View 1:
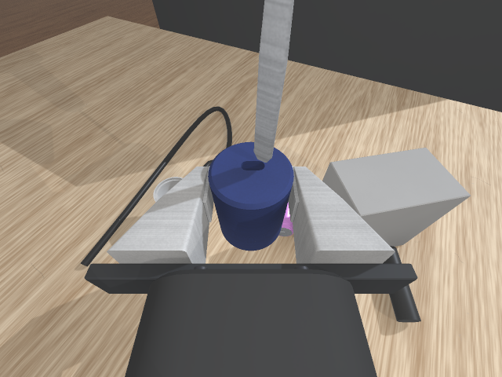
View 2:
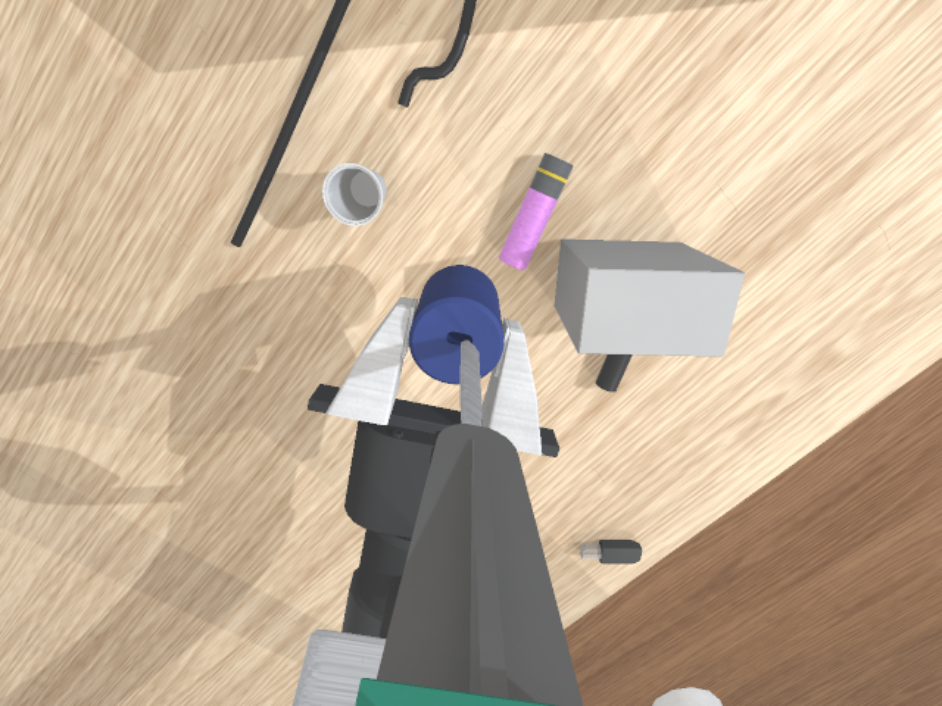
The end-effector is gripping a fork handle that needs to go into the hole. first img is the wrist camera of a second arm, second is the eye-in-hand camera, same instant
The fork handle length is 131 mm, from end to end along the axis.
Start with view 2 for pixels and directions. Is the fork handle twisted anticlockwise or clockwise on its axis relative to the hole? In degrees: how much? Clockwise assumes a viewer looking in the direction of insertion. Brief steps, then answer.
Across its leading end, its midline runs from [464, 340] to [474, 348]
Matched to the hole, that would run from [463, 343] to [475, 346]
So it's rolled about 31° clockwise
Answer: Clockwise, 31°
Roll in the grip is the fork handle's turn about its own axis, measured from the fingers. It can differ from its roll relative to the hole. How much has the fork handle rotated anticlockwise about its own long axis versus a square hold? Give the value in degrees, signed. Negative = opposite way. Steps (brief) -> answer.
Across its leading end, its midline runs from [464, 340] to [474, 348]
Square in the fingers, that would run from [463, 343] to [475, 346]
So it's rolled about 30° clockwise
Answer: -30
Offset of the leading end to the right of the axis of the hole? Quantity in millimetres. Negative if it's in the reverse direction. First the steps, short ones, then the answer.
Leading end at [469, 344], hole at [459, 339]
Gap along the axis ≈ 4.1 mm
Pushed straight in, it lands at [469, 340]
Its miss has a component of 10.3 px to the right
Scale that way ≈ 2.35 px/mm
Offset = 10.3 / 2.35 = 4.4 mm
Answer: 4.4
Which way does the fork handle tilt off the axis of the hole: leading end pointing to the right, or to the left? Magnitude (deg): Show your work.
Leading end at [469, 344]
50 mm back along its center line: [471, 411]
If it were straight, that would be at [468, 407]
The difference has a component of 3.3 px to the right
At about 3.07 px/mm, that's 3.3 / 3.07 = 1.1 mm
Its back end leans asin(1.1 / 50) = 1° that way, so its leading end points to the left
Answer: Left, 1°
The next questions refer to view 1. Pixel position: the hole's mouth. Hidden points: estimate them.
[252, 165]
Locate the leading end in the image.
[262, 159]
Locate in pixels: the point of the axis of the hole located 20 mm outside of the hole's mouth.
[253, 133]
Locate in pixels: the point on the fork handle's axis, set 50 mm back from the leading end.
[274, 44]
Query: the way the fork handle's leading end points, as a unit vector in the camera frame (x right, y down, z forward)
[-0.03, 0.54, 0.84]
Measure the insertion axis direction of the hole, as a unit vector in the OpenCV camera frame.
[0.00, 0.57, 0.82]
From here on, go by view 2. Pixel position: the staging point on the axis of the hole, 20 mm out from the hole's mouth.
[458, 359]
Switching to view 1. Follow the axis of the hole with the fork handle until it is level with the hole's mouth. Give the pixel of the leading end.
[262, 165]
